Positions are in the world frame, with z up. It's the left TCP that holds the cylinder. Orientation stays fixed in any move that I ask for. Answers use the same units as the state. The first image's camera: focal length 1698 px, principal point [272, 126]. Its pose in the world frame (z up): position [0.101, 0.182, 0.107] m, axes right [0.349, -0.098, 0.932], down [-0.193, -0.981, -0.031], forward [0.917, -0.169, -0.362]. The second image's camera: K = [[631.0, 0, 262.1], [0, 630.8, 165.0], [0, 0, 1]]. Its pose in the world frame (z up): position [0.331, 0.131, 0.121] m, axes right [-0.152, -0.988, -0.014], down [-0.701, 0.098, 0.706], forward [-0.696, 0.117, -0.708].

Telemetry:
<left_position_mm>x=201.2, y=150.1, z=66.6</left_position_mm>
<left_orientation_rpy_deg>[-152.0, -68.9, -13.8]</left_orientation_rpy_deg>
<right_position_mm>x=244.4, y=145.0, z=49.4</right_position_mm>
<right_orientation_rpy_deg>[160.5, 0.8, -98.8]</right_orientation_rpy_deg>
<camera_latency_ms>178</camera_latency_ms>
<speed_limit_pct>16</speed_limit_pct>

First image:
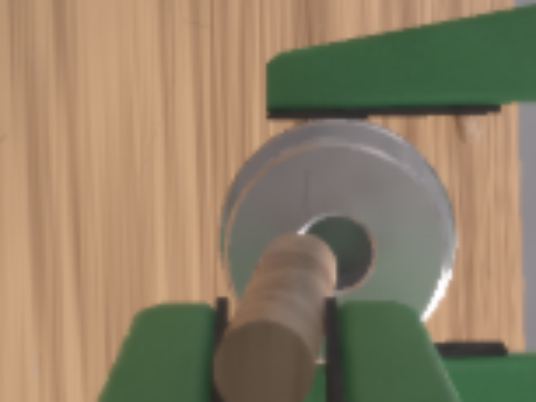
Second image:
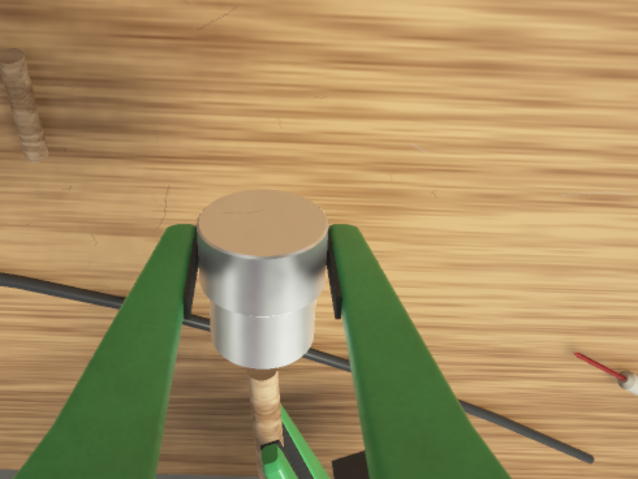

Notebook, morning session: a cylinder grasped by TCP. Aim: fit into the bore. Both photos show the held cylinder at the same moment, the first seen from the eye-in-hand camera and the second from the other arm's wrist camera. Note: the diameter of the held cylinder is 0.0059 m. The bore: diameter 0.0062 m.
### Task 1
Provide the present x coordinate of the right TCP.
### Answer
244.4 mm
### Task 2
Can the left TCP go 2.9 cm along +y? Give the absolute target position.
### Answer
x=201.2, y=179.1, z=66.6
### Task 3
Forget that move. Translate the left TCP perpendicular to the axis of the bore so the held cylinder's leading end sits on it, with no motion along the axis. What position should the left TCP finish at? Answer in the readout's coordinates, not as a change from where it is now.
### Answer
x=202.1, y=149.9, z=69.2
